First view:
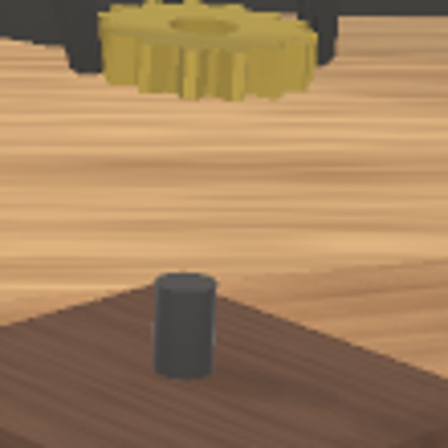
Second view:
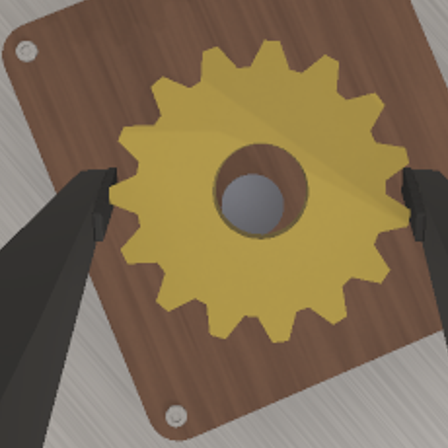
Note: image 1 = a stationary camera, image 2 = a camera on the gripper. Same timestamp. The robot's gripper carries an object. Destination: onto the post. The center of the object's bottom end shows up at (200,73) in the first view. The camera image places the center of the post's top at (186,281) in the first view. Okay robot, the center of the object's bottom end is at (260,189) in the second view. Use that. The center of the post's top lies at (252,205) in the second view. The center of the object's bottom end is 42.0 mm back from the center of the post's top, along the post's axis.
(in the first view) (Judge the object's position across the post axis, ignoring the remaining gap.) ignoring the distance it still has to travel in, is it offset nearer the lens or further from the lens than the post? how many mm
nearer the lens, 3 mm
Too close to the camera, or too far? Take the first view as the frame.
Too close.
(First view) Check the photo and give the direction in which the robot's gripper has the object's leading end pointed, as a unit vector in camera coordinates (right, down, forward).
[-0.06, 0.98, 0.20]
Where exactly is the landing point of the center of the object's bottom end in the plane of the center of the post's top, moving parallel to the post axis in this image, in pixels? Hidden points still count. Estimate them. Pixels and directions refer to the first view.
(193,287)
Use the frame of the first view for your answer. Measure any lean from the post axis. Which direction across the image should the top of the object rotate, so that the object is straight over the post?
Left
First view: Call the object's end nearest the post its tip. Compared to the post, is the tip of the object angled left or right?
Left.
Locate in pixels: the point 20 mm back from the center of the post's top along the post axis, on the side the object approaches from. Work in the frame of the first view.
(189,181)
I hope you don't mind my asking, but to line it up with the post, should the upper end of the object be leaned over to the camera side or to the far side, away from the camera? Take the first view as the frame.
Camera side
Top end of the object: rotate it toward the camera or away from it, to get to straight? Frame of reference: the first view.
Toward
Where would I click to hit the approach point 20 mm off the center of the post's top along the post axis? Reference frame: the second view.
(256,208)
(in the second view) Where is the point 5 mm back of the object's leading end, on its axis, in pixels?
(260,190)
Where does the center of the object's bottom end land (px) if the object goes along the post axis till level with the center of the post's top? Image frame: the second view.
(252,186)
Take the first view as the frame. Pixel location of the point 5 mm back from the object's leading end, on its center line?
(202,47)
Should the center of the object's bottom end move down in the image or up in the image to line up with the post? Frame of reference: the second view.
Down
